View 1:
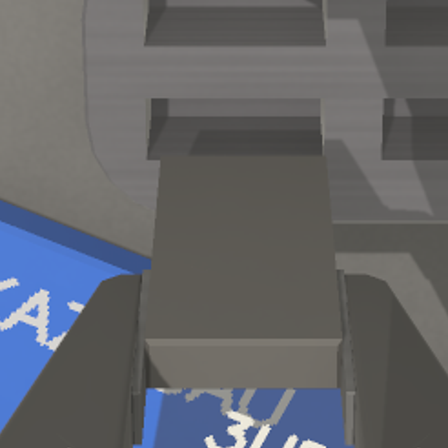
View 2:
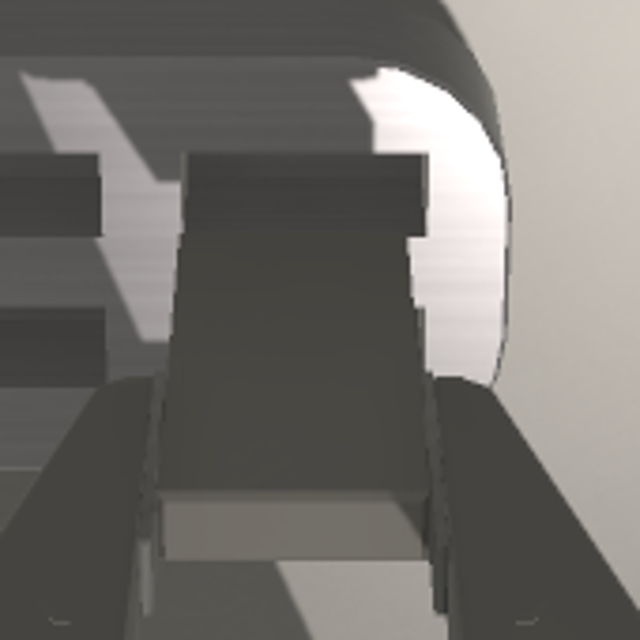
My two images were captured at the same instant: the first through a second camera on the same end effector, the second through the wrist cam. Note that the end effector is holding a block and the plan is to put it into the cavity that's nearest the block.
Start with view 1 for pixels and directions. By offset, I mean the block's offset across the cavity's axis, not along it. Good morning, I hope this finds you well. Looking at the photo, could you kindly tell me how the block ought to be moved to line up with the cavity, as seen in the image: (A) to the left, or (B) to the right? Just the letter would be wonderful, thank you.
A

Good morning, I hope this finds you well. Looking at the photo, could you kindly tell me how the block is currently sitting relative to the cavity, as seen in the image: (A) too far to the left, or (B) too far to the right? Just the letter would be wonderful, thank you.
B

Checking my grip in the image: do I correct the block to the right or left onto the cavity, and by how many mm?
Left, 0.8 mm
